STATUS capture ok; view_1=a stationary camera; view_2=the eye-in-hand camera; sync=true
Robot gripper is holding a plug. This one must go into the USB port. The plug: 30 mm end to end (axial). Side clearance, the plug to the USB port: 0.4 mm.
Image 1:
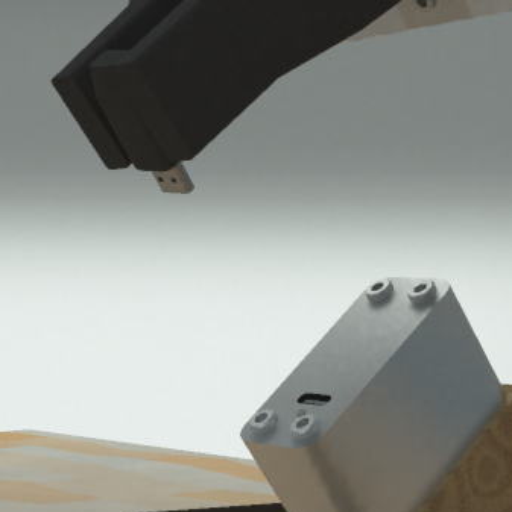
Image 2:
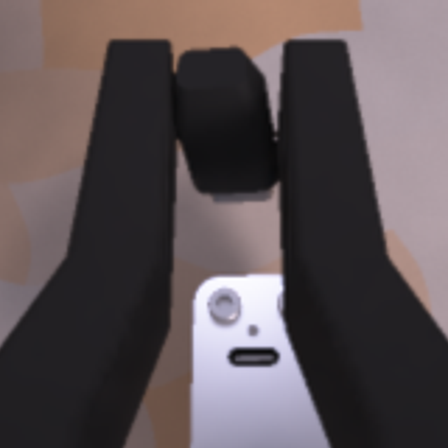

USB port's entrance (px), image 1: (314, 399)
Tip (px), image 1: (178, 189)
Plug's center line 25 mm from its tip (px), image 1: (120, 80)
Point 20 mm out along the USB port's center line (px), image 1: (270, 324)
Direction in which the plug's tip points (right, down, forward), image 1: [0.45, 0.72, 0.53]
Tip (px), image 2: (242, 194)
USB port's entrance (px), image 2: (253, 356)
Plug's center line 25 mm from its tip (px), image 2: (217, 91)
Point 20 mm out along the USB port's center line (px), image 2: (249, 313)
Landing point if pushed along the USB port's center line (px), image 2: (255, 342)
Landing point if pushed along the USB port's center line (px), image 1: (306, 406)
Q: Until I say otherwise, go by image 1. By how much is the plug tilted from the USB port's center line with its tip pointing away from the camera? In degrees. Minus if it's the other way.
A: 3
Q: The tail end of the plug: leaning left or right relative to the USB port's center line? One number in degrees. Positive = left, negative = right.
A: -2
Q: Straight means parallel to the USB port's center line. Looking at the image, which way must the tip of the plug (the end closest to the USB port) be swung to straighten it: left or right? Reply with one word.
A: right
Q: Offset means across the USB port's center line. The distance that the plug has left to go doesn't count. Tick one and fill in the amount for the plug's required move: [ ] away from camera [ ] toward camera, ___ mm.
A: Away from camera, 1.0 mm
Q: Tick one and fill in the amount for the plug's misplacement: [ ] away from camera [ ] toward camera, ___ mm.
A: Toward camera, 1.0 mm
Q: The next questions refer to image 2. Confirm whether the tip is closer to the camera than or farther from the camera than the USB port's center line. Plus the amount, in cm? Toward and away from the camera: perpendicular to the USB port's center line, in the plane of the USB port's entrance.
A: Farther, 0.23 cm
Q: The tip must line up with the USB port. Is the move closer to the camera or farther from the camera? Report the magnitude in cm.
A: Closer, 0.23 cm
